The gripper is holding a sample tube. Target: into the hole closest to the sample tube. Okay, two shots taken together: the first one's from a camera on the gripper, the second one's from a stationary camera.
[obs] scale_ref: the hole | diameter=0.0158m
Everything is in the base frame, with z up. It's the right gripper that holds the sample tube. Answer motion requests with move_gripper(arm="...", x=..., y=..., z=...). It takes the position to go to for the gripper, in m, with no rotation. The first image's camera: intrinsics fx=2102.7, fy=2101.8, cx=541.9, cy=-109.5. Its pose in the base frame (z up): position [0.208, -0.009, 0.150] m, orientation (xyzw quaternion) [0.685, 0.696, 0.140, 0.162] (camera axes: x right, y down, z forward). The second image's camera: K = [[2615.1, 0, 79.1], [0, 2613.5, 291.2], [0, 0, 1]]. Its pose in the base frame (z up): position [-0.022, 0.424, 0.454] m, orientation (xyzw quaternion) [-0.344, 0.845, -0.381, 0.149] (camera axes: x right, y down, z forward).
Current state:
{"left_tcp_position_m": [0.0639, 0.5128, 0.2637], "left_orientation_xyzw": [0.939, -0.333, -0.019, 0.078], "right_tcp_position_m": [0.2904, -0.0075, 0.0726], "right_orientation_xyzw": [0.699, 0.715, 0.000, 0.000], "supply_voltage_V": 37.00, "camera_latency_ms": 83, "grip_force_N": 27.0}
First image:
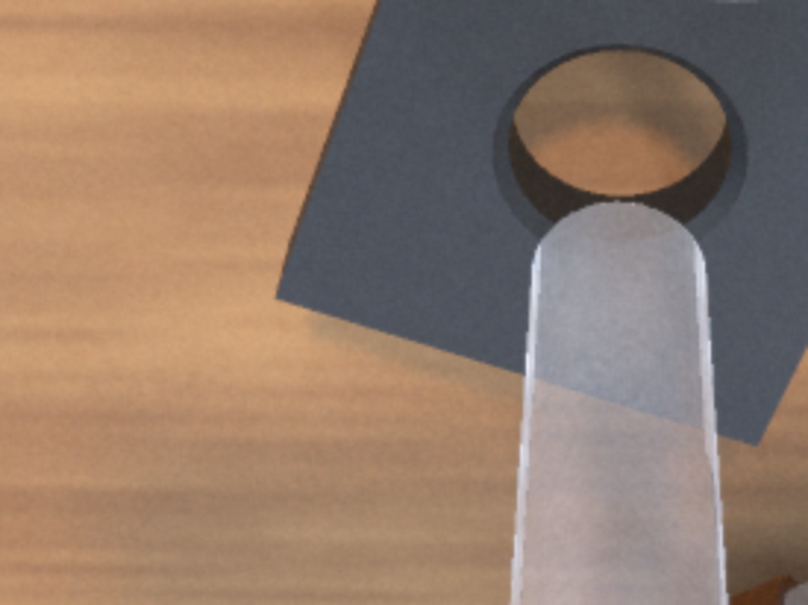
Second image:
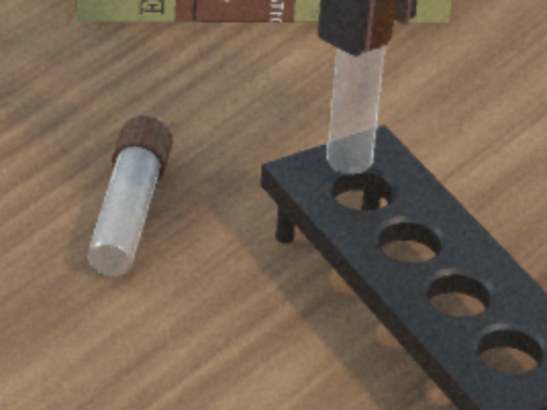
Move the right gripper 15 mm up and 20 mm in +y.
move_gripper(arm="right", x=0.2904, y=0.0125, z=0.0876)

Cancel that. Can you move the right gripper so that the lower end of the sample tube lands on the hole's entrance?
move_gripper(arm="right", x=0.2853, y=-0.0075, z=0.0664)
